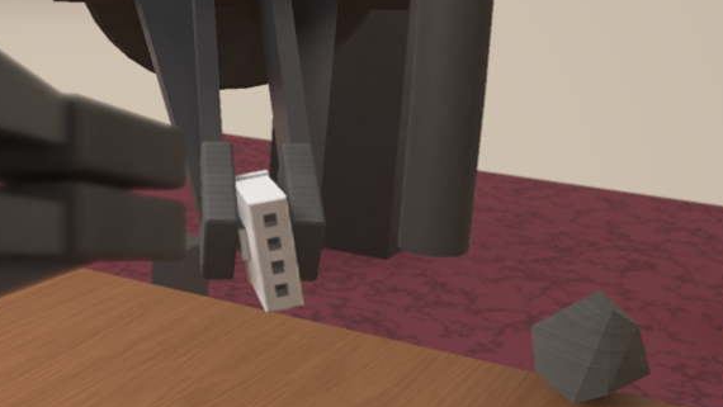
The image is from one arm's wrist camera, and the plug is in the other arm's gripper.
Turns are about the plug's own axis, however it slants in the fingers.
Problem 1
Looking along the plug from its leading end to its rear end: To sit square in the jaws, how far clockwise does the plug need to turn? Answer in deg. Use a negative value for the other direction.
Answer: 12.0
